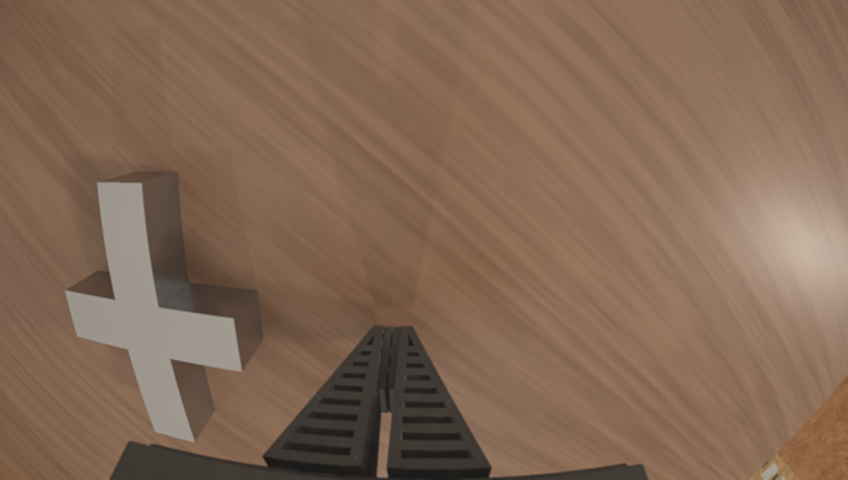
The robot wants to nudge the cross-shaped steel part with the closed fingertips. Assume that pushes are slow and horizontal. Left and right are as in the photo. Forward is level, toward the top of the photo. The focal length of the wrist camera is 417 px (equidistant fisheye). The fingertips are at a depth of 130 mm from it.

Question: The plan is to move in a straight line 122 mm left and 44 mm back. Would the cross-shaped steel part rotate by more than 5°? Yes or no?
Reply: Yes

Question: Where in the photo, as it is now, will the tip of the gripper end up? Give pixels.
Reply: (130, 404)

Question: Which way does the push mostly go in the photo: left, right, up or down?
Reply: left

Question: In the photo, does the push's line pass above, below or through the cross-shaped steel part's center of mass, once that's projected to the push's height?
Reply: Below it

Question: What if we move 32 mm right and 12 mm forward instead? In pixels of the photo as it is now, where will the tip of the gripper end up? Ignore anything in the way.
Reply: (497, 305)

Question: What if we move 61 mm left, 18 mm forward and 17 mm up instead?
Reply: (185, 305)

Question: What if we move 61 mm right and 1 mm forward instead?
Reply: (578, 333)

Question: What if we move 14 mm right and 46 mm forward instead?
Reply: (439, 197)

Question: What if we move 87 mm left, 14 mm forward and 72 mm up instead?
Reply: (12, 408)

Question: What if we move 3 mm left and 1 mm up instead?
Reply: (383, 340)
